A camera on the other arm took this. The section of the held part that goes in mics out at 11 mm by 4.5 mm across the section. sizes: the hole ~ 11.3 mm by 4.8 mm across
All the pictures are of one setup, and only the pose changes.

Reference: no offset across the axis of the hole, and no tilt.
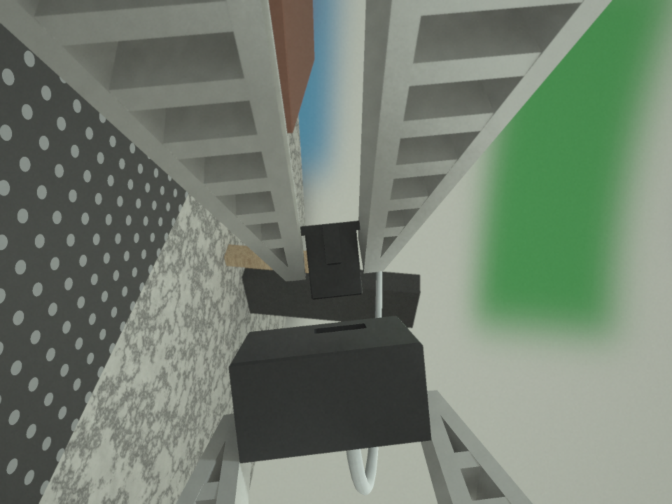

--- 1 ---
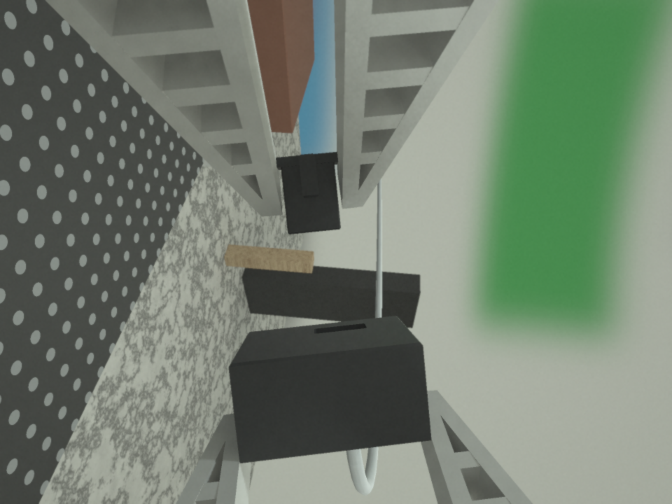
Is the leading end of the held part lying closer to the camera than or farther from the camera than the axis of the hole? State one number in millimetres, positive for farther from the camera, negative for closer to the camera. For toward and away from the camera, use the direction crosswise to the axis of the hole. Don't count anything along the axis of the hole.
-2.5
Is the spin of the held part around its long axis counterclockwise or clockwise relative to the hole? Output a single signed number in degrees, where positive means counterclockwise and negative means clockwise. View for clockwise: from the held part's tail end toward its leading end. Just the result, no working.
0
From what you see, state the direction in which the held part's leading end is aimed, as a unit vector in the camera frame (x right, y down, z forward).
[0.10, 0.99, 0.07]
